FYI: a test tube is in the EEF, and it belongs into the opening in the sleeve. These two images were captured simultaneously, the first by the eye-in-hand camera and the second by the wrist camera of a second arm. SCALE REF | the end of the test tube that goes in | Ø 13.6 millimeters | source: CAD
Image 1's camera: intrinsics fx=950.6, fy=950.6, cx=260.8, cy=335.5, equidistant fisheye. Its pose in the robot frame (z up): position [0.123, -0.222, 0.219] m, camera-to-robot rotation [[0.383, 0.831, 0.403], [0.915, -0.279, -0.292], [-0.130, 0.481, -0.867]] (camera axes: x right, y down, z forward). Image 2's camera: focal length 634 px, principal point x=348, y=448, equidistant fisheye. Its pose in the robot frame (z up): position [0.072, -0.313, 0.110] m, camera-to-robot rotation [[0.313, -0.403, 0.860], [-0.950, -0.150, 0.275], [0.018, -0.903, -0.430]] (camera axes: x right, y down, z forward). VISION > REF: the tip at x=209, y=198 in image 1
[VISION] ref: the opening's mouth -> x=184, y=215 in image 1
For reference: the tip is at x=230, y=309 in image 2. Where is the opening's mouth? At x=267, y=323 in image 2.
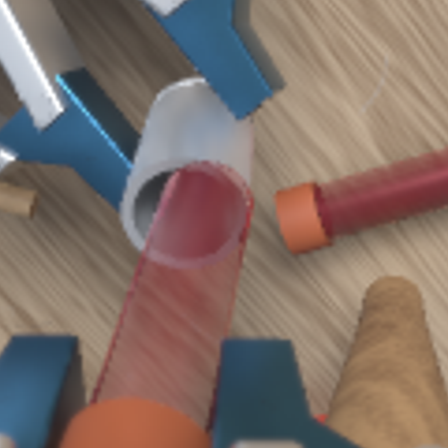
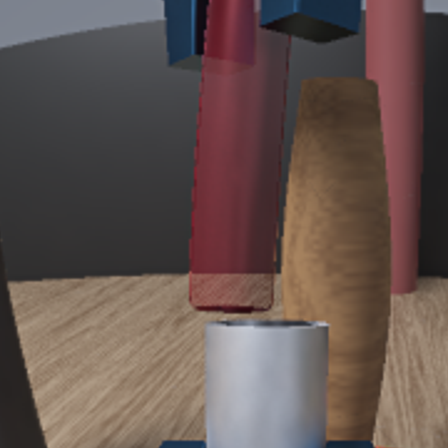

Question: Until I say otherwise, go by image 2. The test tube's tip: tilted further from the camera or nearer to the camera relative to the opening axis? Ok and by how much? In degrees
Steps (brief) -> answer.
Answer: If it were straight, the test tube would be seen about 87° from end-on
It's seen about 84° from end-on
Its back end leans 87 - 84 = 3° nearer to the camera, so its tip points further from the camera
=> 3° further
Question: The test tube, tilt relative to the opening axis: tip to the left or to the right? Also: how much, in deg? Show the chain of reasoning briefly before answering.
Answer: Tip at x=230, y=309
30 mm back along its center line: x=240, y=123
If it were straight, that would be at x=236, y=125
The difference has a component of 5.0 px to the right
At about 6.31 px/mm, that's 5.0 / 6.31 = 0.8 mm
Its back end leans asin(0.8 / 30) = 2° that way, so its tip points to the left
=> 2° left
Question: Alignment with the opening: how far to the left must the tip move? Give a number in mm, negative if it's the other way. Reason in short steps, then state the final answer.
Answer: Tip at x=230, y=309, opening at x=267, y=323
Gap along the axis ≈ 2.2 mm
Pushed straight in, it lands at x=230, y=322
Its miss has a component of 36.2 px to the left
Scale that way ≈ 6.21 px/mm
Offset = 36.2 / 6.21 = 5.8 mm
=> -5.8
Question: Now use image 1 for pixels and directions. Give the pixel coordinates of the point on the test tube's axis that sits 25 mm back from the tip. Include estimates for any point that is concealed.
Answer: x=184, y=290
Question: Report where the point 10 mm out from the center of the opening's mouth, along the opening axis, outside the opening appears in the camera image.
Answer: x=178, y=249
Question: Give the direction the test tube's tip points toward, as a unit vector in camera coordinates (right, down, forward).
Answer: [0.08, -0.59, 0.80]
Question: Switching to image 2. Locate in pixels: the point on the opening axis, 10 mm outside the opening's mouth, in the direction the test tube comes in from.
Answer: x=268, y=261
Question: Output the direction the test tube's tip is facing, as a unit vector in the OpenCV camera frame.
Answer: [-0.07, 0.95, 0.31]
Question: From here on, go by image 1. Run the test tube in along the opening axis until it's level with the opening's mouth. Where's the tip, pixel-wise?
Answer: x=210, y=191
